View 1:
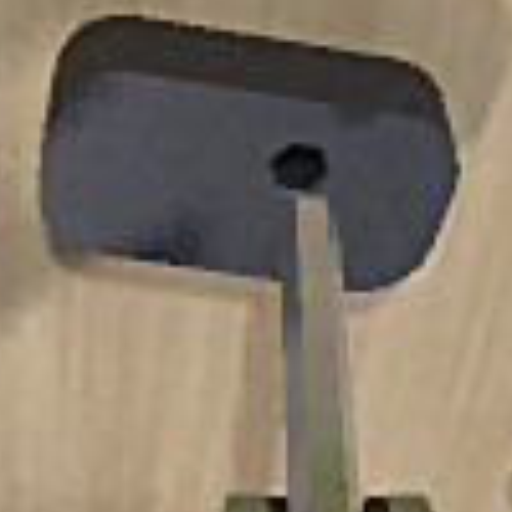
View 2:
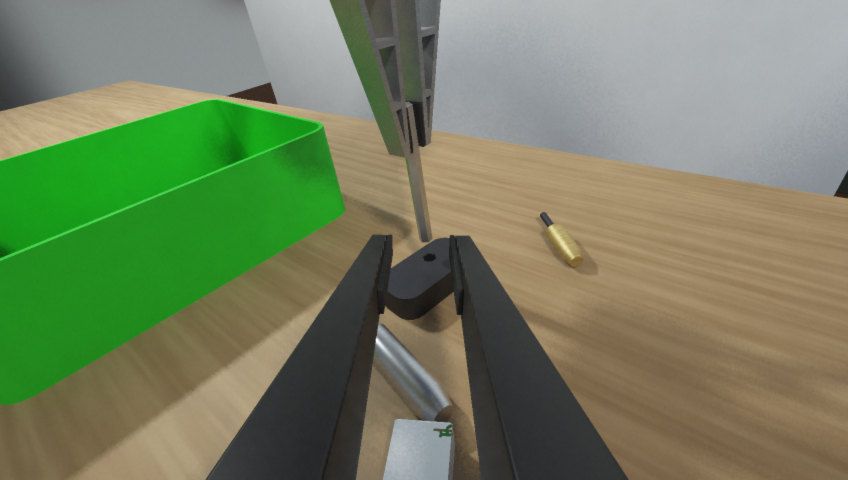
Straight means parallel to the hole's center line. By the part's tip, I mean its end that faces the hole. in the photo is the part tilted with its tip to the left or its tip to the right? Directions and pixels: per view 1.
right

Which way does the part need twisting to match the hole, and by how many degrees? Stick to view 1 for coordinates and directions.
Clockwise, 9°
